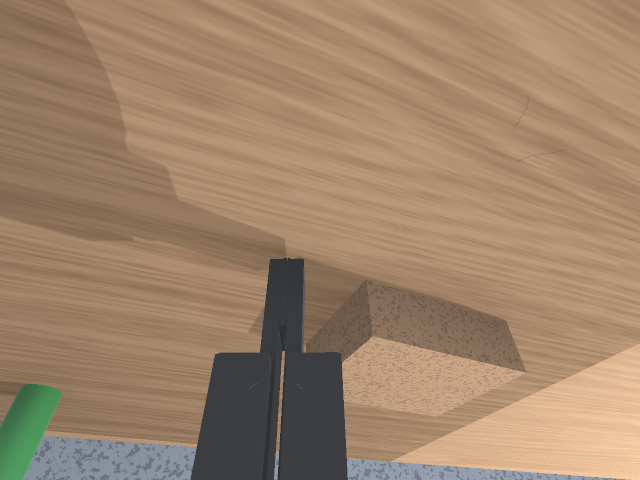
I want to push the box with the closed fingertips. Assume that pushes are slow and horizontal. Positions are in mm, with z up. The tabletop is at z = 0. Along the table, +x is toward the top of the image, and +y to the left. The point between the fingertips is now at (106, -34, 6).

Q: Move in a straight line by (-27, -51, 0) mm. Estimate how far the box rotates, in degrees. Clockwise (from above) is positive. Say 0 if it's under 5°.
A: 22
